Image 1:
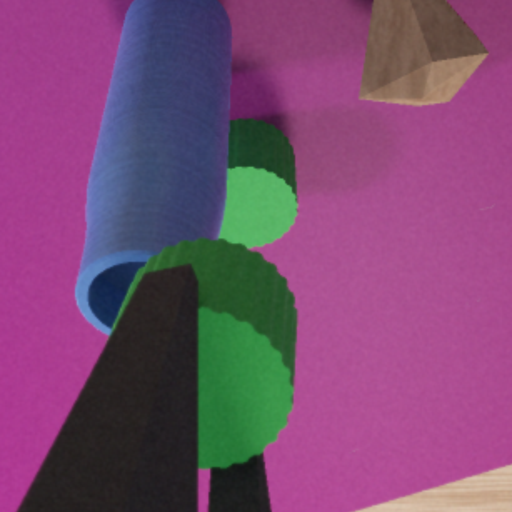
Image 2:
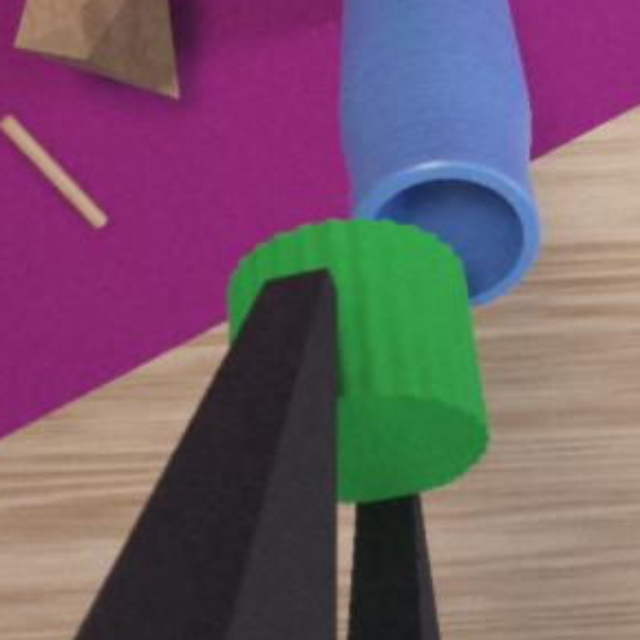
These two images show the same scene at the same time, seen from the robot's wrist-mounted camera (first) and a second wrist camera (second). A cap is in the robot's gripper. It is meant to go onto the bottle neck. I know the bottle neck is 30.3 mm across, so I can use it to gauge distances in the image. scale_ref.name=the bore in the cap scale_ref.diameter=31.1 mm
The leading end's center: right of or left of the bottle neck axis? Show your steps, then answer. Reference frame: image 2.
Leading end at (347, 288), bottle neck at (445, 243)
Gap along the axis ≈ 6.9 mm
Pushed straight on, it lands at (347, 260)
Its miss has a component of 98.0 px left
Scale that way ≈ 6.32 px/mm
Offset = 98.0 / 6.32 = 15.5 mm
Final answer: left
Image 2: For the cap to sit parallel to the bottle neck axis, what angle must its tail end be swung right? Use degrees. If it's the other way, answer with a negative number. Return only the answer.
-4
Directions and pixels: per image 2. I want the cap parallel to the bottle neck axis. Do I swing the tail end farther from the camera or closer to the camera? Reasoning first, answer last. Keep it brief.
If it were straight, the cap would be seen about 40° from end-on
It's seen about 57° from end-on
Its tail end leans 57 - 40 = 17° farther from the camera, so its leading end points closer to the camera
Final answer: closer
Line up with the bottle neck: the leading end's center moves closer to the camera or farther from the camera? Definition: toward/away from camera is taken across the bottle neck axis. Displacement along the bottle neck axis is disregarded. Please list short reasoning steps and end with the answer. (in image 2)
Image 2: leading end at (347, 288), bottle neck at (445, 243)
Image 1: leading end at (211, 315), bottle neck at (143, 301)
Let g be the gap along the axis, d the offset away from image 2's camera, and s the offset to the right in image 2
s ≈ -15.5 mm
In image 2 it looks 5.7 mm out along the axis: 0.62 g + 0.78 d + 0.06 s = 5.7
In image 1 it looks 1.0 mm out along the axis: 0.73 g - 0.67 d + 0.13 s = 1.0
Solving: g = 6.9 mm, d = 3.0 mm
Final answer: closer
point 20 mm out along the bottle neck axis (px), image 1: (134, 373)
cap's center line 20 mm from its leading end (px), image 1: (199, 368)
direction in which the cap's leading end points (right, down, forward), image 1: [0.08, -0.47, 0.88]
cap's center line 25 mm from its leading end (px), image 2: (359, 436)
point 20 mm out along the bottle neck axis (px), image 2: (452, 329)
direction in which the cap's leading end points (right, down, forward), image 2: [-0.10, -0.84, 0.54]
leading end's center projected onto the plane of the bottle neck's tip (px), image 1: (212, 291)
